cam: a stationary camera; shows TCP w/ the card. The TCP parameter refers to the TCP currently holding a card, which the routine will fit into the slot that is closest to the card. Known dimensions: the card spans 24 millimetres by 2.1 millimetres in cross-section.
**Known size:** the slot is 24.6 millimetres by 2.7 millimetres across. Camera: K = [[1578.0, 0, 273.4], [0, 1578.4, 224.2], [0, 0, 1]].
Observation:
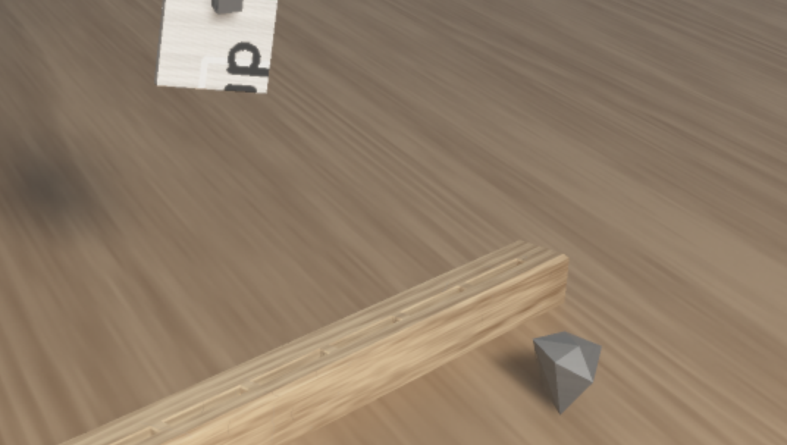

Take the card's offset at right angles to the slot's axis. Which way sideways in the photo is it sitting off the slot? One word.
left
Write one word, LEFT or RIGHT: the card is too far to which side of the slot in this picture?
LEFT
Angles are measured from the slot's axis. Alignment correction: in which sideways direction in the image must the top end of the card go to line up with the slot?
Left
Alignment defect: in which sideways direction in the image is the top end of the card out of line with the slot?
Right
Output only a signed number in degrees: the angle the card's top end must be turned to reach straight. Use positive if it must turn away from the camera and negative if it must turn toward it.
-9
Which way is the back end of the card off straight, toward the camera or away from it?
Away from the camera, by 9°.
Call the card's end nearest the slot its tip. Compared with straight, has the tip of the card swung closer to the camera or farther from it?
closer
